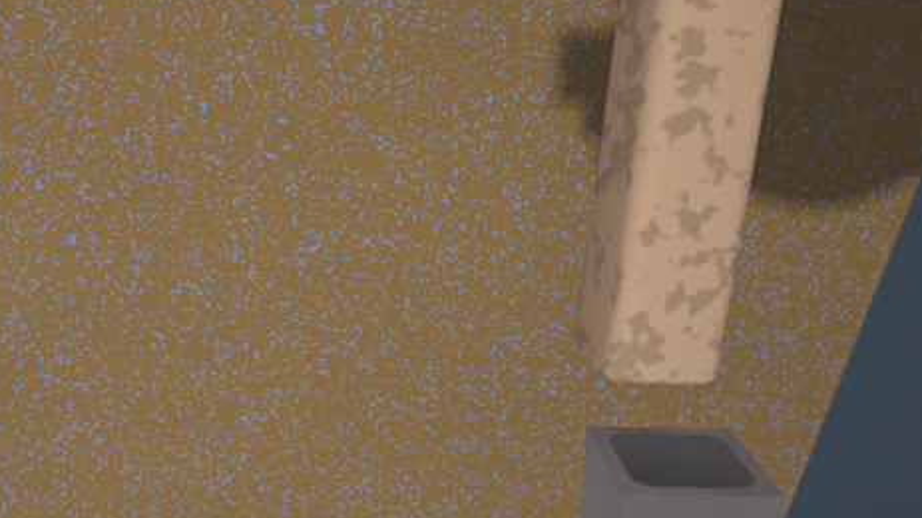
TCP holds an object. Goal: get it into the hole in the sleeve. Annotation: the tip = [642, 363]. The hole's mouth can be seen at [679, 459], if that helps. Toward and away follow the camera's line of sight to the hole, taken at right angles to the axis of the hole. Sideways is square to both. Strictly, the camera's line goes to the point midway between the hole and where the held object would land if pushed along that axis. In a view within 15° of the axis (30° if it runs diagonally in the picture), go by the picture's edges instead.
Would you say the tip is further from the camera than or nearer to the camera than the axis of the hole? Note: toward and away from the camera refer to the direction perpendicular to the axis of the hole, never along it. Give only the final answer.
Further

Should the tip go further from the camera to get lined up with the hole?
No

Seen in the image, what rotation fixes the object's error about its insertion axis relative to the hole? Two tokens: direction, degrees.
clockwise 8

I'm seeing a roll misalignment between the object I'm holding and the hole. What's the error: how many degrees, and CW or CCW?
8° CCW

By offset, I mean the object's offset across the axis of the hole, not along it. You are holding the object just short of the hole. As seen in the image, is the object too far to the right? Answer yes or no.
No

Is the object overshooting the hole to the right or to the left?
left

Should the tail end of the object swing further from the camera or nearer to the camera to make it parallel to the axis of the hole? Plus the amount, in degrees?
Nearer, 1 degree

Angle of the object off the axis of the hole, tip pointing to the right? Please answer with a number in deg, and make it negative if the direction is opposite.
-3
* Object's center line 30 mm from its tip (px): [681, 105]
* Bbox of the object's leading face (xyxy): [574, 344, 716, 383]
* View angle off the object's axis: 71 degrees
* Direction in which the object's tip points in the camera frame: [-0.06, 0.96, 0.26]
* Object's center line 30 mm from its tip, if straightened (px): [666, 105]
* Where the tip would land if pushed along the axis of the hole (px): [635, 445]
